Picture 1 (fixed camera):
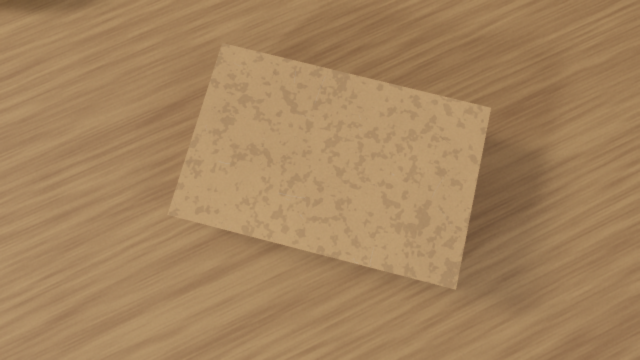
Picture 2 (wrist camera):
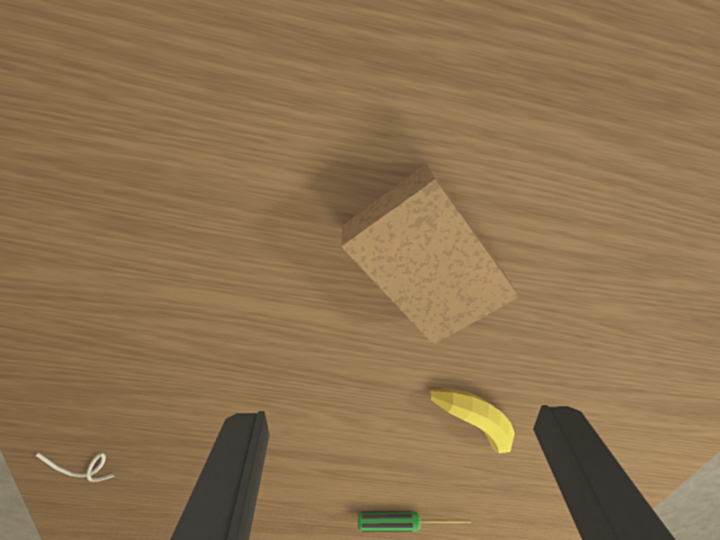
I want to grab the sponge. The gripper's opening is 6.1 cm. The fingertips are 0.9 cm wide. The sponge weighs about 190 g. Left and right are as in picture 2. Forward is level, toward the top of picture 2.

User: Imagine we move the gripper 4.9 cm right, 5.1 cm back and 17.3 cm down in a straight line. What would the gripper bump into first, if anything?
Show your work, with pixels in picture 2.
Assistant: Path of the gripper's tip: (402, 419) to (443, 245)
Height above the table: 19.3 cm to 2.0 cm
After 17.7 cm, a finger hits the sponge at (393, 255).
Answer: The sponge
